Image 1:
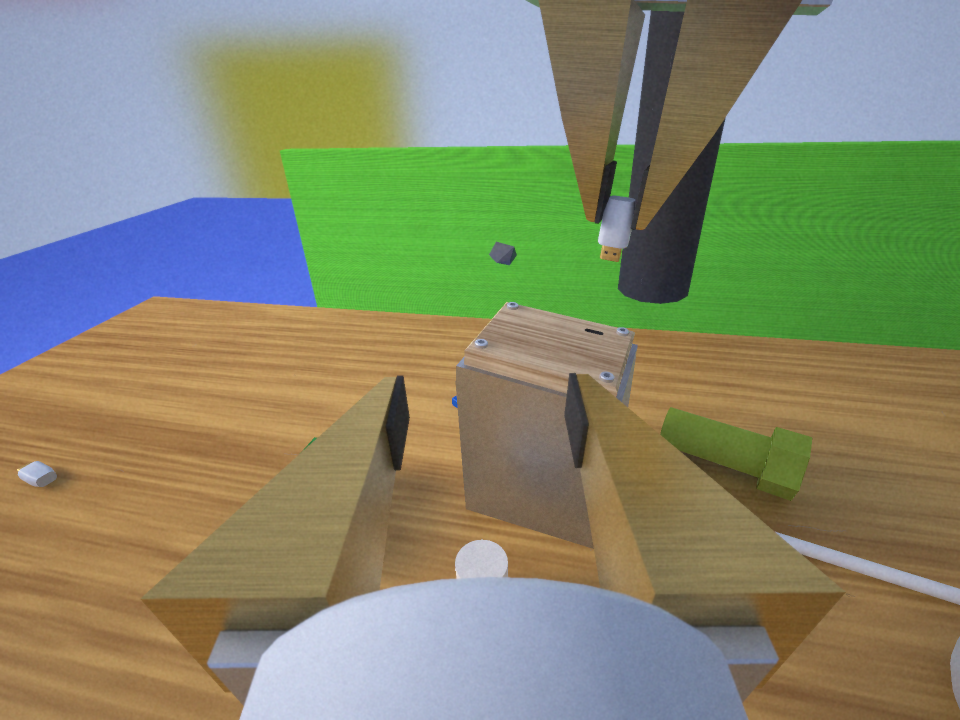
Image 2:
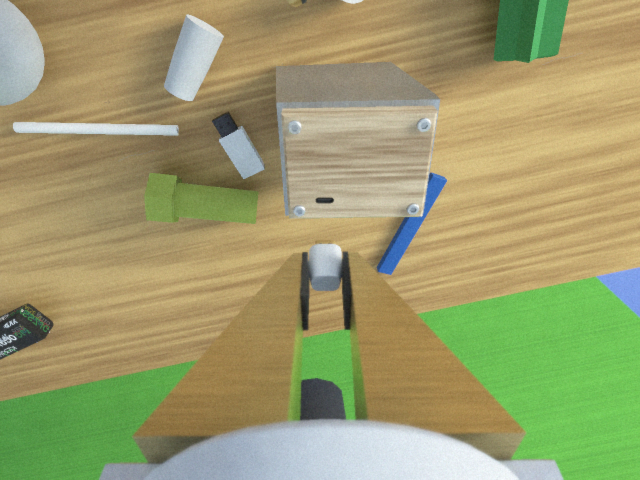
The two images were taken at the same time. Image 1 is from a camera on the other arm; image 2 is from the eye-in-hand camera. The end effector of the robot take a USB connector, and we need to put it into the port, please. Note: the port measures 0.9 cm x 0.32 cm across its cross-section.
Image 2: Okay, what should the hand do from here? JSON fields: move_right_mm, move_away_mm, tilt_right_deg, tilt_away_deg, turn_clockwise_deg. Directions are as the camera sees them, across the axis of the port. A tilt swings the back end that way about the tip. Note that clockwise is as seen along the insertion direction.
{"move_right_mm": 0.0, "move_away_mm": 0.1, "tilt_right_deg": 0, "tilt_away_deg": 0, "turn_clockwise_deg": 0}
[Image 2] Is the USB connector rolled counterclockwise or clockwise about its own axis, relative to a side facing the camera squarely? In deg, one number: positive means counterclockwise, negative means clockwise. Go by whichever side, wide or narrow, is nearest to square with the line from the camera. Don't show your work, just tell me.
0
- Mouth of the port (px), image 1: (594, 331)
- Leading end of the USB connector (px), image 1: (609, 259)
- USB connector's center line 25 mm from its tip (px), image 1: (622, 200)
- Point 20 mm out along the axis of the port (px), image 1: (602, 293)
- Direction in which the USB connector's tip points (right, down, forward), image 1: [-0.05, 0.83, 0.55]
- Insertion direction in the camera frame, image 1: [-0.05, 0.83, 0.55]
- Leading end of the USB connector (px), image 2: (325, 242)
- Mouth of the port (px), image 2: (324, 200)
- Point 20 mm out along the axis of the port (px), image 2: (324, 222)
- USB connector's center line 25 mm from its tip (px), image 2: (325, 282)
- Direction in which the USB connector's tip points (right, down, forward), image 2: [0.01, -0.56, 0.83]
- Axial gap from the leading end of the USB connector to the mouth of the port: 35.9 mm
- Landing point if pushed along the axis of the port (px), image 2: (324, 200)
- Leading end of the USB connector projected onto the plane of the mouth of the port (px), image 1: (594, 331)
